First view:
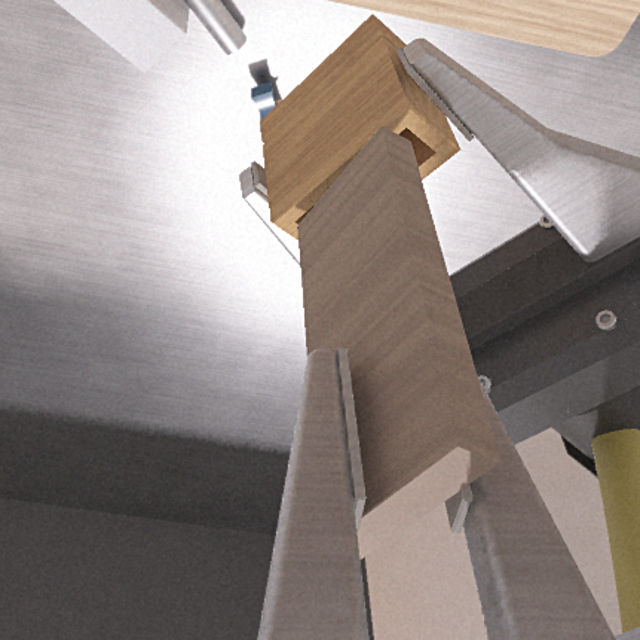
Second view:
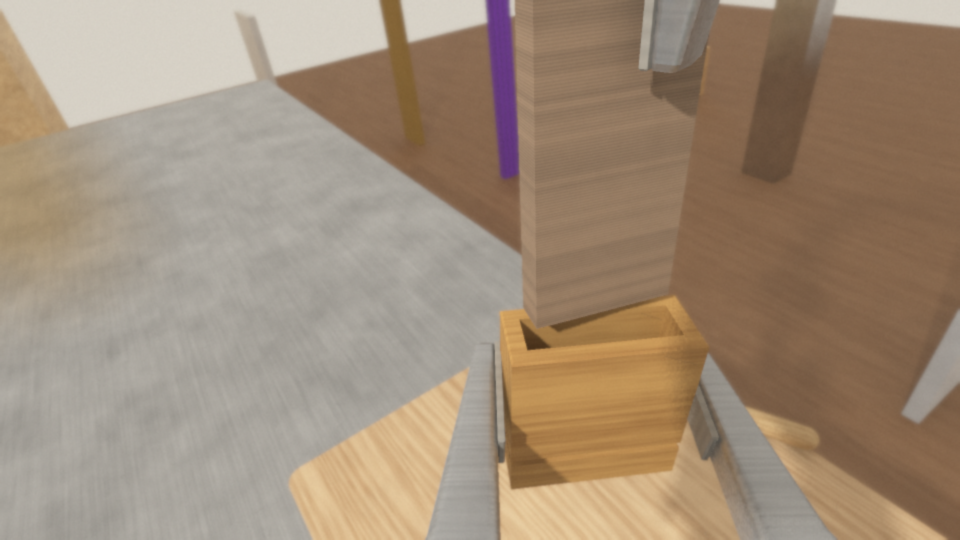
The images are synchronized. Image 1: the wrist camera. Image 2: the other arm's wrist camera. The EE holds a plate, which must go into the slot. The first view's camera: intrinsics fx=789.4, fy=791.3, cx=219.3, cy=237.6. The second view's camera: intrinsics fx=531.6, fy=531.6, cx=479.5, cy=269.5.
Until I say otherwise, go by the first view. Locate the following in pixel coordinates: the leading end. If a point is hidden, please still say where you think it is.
(351, 185)
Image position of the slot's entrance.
(363, 188)
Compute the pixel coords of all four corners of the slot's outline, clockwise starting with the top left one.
(294, 222), (406, 127), (436, 152), (324, 242)
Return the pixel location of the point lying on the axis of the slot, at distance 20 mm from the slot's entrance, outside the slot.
(381, 257)
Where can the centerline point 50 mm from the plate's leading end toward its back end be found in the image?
(386, 396)
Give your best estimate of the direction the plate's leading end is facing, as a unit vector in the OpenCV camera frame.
[0.03, -0.65, 0.76]
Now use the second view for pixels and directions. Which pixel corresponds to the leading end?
(595, 302)
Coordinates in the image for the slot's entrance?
(599, 326)
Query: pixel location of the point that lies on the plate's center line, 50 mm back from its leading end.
(614, 20)
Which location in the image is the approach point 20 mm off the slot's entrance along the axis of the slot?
(611, 237)
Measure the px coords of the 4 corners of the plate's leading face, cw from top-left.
(523, 308), (648, 277), (667, 295), (536, 329)
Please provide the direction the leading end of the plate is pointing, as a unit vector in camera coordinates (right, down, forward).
[0.07, 0.83, 0.55]
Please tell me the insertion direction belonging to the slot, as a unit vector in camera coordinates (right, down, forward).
[0.03, 0.81, 0.58]
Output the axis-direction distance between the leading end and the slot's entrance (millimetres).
3 mm
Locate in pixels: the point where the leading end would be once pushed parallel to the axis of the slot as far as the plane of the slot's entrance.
(594, 312)
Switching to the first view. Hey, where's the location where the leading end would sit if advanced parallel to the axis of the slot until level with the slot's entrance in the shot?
(349, 176)
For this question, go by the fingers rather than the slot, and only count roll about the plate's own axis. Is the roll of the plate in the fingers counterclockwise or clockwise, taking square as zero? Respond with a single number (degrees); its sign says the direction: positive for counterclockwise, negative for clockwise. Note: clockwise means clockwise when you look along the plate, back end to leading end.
-30
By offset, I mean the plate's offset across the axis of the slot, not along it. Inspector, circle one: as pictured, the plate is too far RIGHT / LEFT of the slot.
Left
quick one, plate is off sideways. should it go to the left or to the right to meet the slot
to the right
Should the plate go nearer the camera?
No
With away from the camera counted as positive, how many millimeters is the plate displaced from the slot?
-4 mm
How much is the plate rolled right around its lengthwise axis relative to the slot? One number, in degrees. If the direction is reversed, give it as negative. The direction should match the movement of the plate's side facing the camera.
-11
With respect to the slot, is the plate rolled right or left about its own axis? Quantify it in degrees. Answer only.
left, 11°
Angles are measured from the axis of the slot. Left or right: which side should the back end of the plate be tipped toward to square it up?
Right
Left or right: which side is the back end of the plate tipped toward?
Left
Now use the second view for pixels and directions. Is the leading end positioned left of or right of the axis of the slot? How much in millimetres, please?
left, 1 mm
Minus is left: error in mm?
-1 mm
